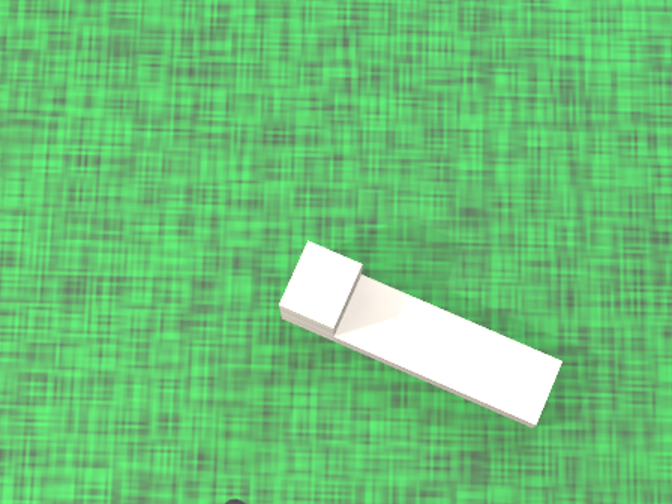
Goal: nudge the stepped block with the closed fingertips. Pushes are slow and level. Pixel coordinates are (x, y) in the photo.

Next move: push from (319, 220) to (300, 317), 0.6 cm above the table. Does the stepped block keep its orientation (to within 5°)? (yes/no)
no
